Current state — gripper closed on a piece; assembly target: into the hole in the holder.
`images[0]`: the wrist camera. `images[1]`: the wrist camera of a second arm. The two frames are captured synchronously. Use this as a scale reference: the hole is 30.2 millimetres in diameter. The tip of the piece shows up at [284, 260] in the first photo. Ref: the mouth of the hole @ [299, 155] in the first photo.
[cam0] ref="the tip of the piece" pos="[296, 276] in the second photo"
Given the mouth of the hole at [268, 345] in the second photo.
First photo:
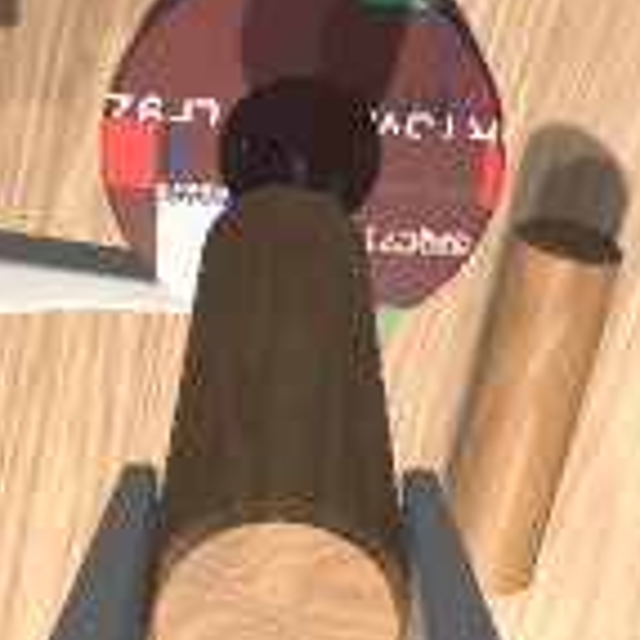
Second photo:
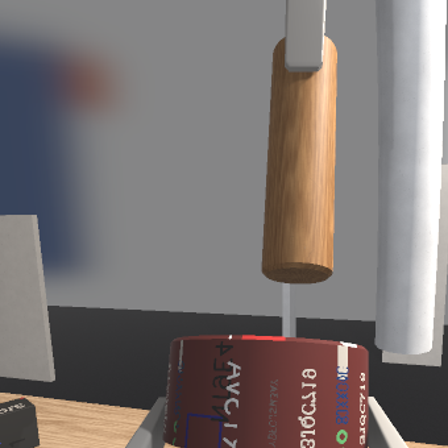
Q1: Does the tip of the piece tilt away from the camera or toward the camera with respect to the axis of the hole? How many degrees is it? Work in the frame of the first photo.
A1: 0 degrees
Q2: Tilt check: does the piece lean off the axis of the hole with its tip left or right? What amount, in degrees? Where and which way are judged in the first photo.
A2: Left, 1 degree
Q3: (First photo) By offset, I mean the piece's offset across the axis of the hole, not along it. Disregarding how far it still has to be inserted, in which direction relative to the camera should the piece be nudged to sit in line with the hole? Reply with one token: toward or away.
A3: toward
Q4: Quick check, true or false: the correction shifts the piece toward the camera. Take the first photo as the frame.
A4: True
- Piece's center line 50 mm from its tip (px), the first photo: [281, 398]
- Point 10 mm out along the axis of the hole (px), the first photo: [299, 172]
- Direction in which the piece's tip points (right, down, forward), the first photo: [-0.01, -0.31, 0.95]
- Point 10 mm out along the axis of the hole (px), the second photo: [269, 319]
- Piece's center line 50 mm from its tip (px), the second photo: [301, 159]
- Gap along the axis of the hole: 27 mm
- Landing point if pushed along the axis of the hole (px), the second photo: [294, 346]
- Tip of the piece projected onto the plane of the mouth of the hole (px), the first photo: [288, 206]
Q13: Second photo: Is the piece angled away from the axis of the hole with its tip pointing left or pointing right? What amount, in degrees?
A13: 0 degrees
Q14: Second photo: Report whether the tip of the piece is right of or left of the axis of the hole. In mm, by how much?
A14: Right, 10 mm
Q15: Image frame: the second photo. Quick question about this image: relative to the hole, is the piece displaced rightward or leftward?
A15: It's displaced rightward.
